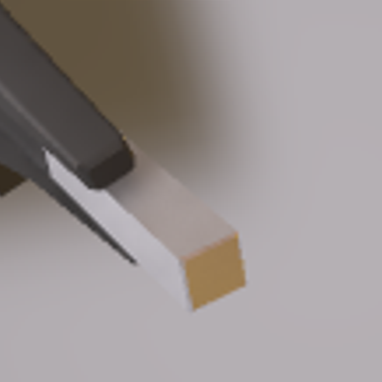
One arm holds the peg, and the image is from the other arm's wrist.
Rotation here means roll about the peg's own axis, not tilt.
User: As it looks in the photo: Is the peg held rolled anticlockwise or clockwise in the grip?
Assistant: Clockwise
